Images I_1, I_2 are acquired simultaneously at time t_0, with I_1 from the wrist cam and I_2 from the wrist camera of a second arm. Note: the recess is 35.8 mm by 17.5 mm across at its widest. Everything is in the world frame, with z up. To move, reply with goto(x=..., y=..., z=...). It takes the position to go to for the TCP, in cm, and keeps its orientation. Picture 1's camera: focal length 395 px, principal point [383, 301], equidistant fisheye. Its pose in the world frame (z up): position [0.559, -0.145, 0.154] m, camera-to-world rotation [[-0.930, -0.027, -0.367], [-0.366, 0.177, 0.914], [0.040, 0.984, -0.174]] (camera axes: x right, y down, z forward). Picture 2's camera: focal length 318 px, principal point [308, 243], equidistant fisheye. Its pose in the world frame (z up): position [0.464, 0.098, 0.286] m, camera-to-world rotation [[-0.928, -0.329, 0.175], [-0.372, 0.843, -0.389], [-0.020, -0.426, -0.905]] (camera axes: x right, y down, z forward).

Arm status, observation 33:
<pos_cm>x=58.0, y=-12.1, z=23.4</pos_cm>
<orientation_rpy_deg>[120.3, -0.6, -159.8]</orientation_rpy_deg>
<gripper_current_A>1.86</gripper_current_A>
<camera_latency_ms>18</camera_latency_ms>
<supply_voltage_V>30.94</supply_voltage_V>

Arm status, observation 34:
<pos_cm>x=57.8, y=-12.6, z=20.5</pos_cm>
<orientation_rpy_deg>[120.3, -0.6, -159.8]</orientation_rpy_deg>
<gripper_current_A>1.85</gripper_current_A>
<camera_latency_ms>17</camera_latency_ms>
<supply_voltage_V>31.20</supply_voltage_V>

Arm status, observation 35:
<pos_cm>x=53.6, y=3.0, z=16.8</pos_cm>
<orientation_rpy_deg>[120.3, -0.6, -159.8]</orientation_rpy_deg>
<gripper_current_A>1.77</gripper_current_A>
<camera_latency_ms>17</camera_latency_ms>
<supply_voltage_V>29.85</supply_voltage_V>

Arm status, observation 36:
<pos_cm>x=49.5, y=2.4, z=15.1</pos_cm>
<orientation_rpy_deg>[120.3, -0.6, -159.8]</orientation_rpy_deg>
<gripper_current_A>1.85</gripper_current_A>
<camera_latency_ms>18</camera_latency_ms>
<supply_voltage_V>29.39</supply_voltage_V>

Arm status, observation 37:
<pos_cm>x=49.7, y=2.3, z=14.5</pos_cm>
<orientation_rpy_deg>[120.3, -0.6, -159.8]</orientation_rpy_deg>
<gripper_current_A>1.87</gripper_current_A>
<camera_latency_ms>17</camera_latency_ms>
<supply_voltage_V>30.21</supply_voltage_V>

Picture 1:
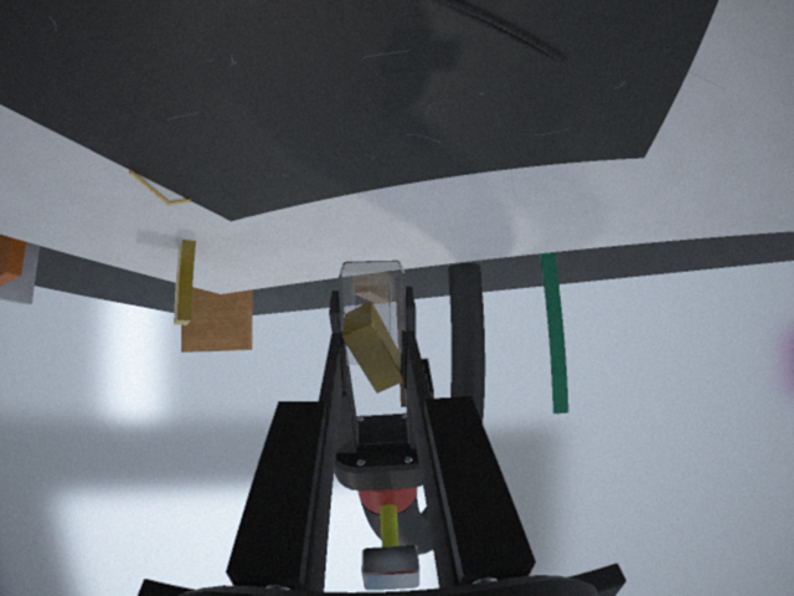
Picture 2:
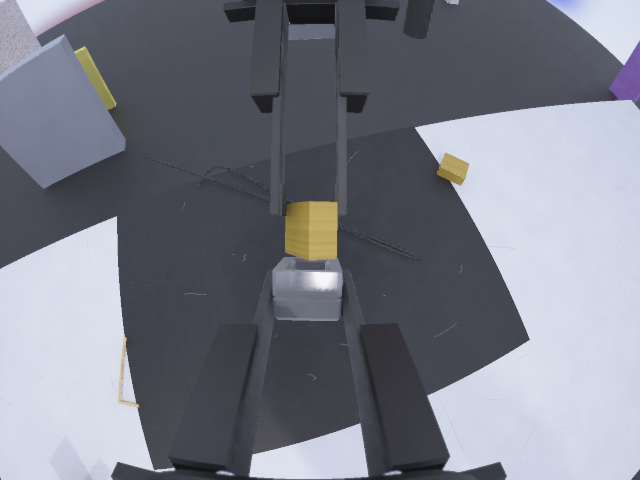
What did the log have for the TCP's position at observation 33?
x=58.0, y=-12.1, z=23.4

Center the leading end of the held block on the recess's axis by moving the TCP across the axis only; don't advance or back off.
goto(x=49.8, y=2.0, z=14.0)

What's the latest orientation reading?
[120.3, -0.6, -159.8]
